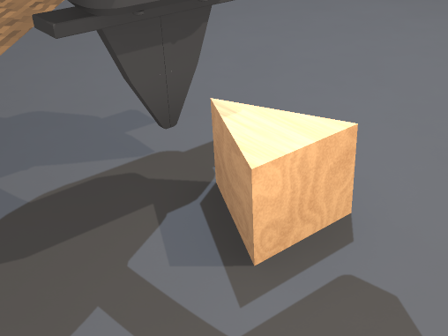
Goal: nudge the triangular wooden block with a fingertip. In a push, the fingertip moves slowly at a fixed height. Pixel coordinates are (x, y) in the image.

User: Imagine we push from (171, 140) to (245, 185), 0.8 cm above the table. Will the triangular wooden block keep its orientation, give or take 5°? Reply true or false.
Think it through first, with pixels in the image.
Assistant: In the image, it goes mostly right.
The center of mass is at (272, 174). Projected to the push's height, it's at (272, 201).
The push's line passes through the center of mass.
Pushing right, through the center of mass, slides it with almost no turn.
Answer: true
